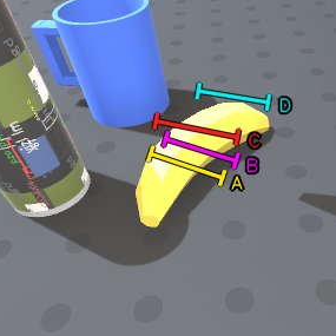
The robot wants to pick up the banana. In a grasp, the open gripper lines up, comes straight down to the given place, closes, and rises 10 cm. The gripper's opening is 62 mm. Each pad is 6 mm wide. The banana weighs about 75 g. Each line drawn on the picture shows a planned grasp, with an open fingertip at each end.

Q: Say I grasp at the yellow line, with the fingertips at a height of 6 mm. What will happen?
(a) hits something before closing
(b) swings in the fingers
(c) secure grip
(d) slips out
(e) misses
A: c
